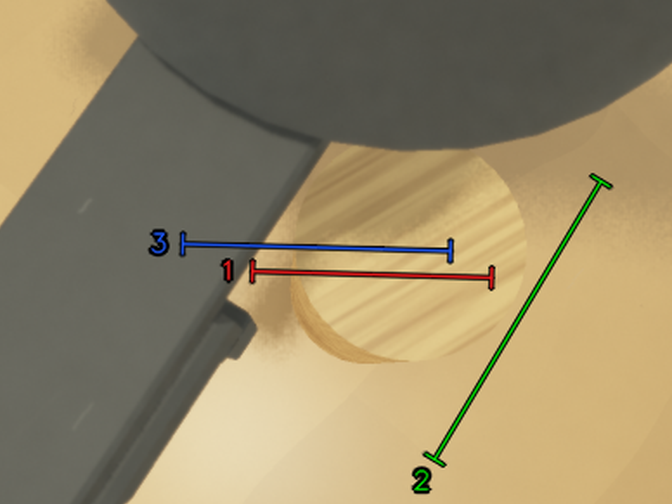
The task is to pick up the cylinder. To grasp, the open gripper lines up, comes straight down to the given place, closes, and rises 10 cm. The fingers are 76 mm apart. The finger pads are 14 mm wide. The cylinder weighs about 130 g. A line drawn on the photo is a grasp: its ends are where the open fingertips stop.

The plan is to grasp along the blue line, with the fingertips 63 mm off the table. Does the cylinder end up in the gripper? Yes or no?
No
